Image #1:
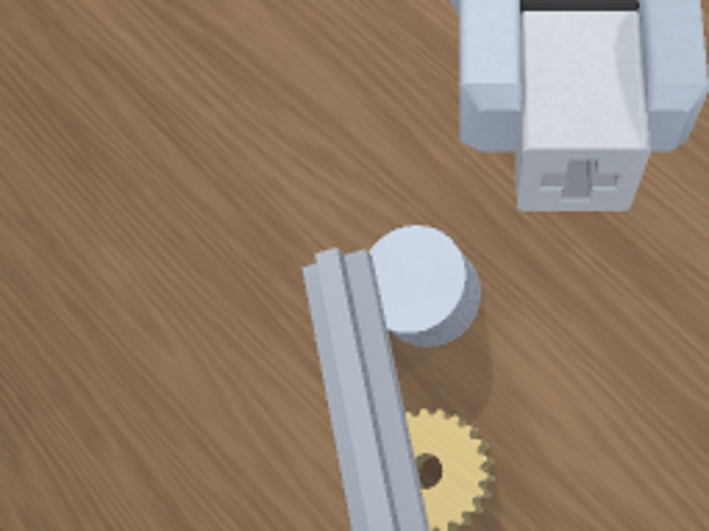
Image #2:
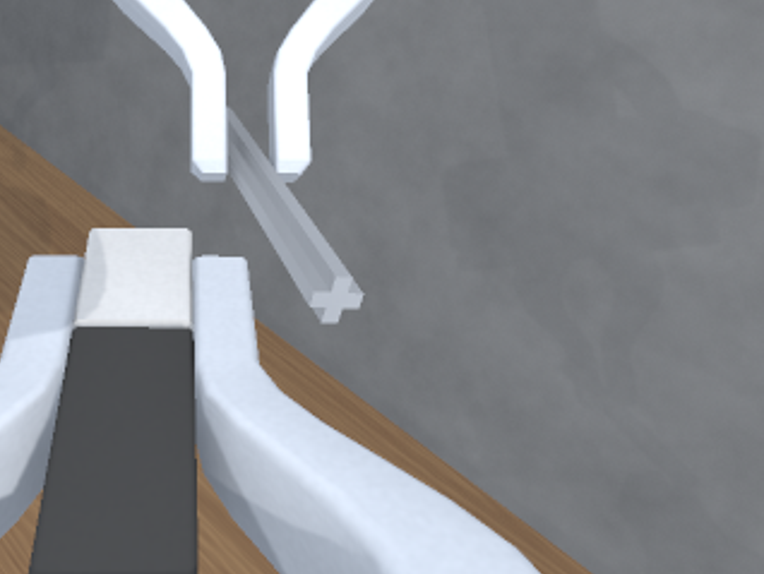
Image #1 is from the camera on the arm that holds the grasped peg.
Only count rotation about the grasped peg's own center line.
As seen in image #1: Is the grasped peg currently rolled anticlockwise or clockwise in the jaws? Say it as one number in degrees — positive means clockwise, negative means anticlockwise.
-12
